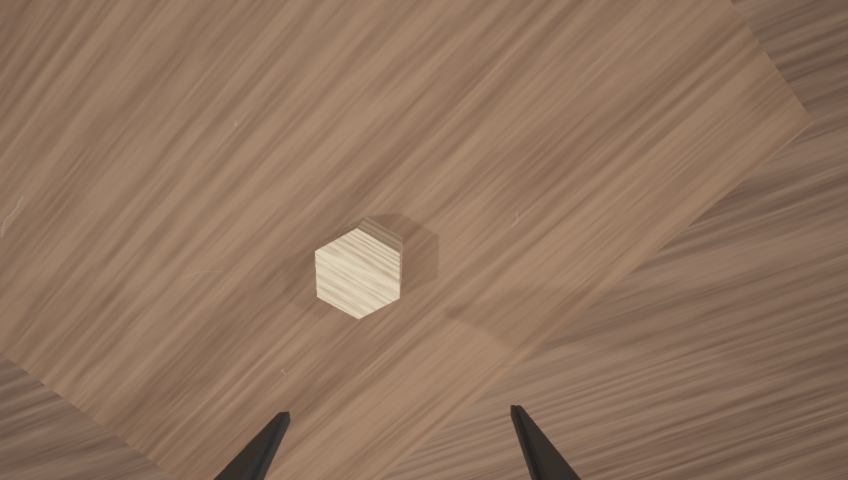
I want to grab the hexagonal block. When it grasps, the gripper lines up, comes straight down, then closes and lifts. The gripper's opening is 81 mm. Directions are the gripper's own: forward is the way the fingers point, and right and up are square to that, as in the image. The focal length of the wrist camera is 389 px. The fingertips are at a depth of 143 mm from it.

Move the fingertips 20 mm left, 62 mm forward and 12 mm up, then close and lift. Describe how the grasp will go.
The fingers miss it, and close on air.

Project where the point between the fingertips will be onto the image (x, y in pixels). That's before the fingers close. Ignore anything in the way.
[365, 312]
